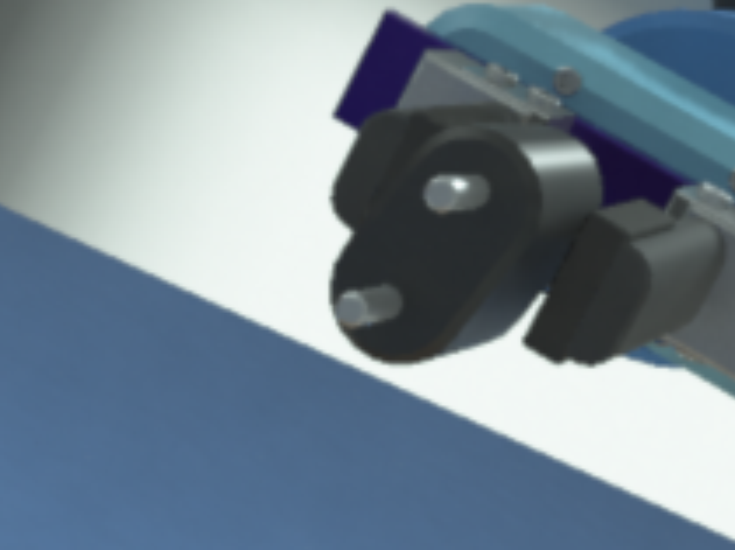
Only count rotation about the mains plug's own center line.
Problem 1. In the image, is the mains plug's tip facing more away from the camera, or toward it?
Toward

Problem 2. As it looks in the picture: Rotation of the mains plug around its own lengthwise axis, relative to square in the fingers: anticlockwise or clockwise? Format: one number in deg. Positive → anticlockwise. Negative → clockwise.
-10
